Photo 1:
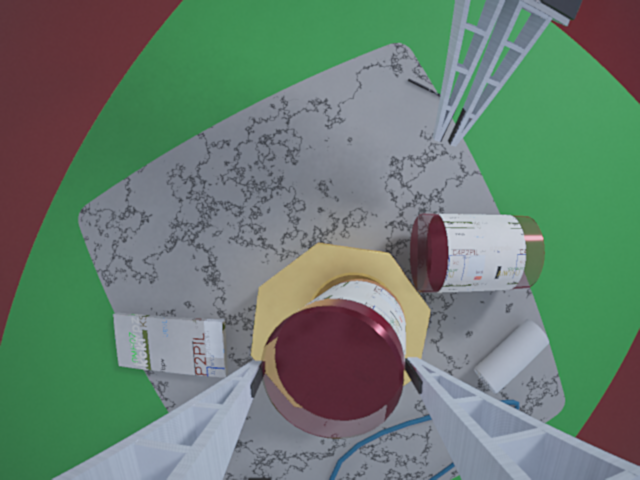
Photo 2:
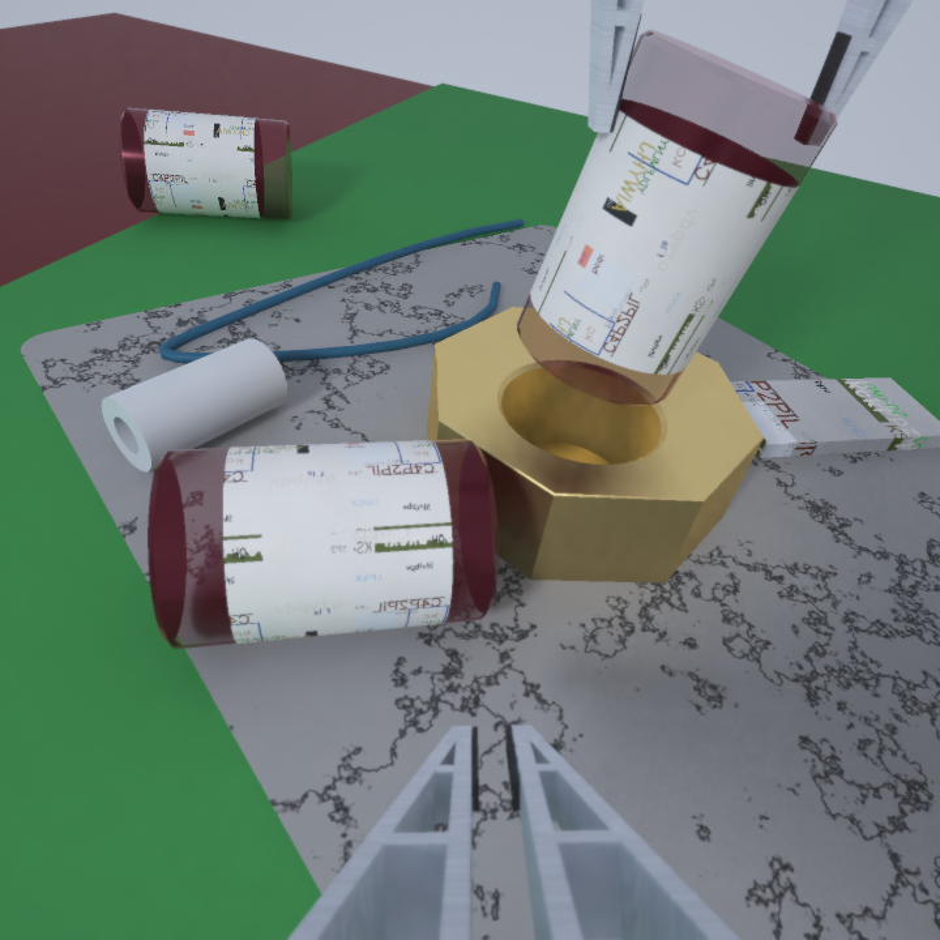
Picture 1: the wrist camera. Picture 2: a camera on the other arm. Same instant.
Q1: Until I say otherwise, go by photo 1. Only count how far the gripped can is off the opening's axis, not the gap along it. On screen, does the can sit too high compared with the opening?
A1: Yes
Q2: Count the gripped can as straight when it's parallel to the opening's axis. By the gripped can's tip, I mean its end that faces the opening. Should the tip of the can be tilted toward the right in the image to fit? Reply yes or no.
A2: no
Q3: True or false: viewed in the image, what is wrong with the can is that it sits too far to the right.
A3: True
